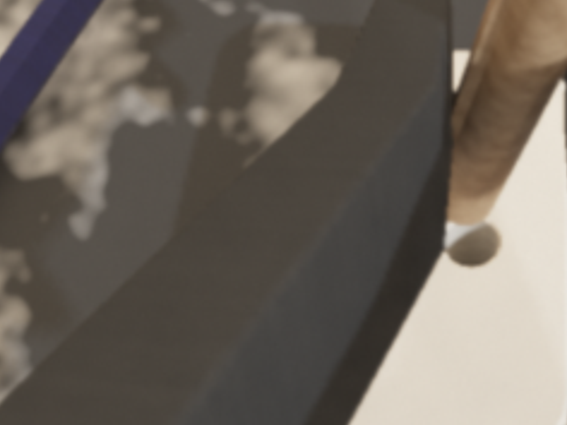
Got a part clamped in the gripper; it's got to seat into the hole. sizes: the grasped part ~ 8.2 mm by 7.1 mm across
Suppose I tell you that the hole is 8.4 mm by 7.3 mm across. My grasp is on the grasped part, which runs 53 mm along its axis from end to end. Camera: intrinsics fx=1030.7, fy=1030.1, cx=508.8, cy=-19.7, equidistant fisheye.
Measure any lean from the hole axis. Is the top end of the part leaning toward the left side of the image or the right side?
Right side
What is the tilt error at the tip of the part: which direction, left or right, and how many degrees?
Left, 12°
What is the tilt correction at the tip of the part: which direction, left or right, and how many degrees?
Right, 12°
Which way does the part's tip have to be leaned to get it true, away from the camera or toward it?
Toward
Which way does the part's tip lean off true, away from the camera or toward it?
Away
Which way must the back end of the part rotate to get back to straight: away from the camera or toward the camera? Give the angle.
Away from the camera, 9°
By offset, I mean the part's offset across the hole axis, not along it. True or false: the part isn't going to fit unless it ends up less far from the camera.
False
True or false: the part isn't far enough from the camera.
True
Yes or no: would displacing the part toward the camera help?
No
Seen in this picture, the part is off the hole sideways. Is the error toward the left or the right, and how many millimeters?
Toward the left, 0.7 mm
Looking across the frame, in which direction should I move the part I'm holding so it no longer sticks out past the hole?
To the right.
